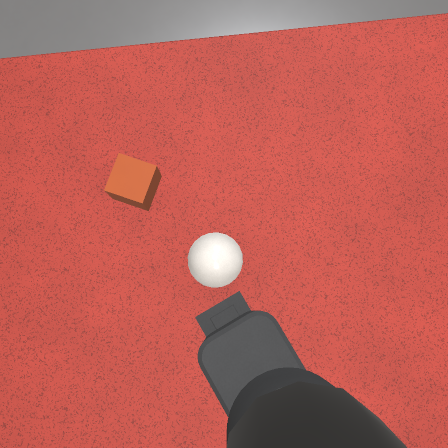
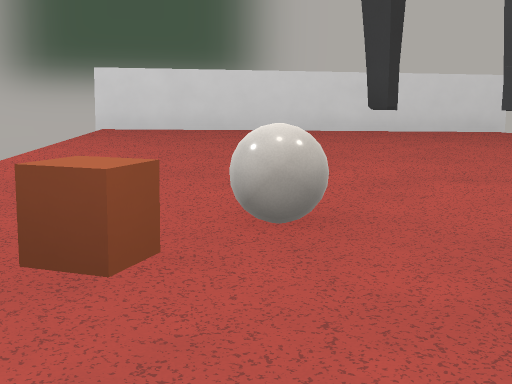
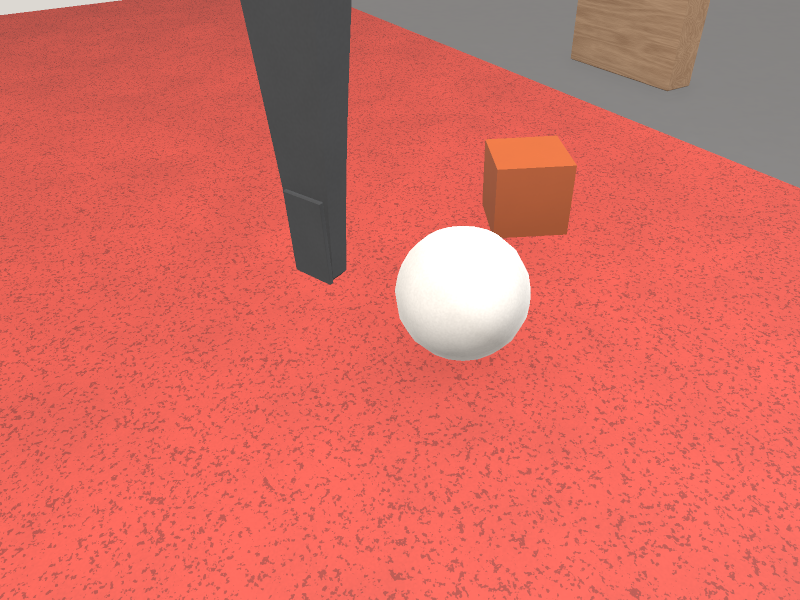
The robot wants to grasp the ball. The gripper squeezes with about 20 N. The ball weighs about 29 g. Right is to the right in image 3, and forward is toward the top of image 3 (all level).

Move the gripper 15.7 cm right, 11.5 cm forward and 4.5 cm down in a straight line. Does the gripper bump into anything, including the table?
Yes.
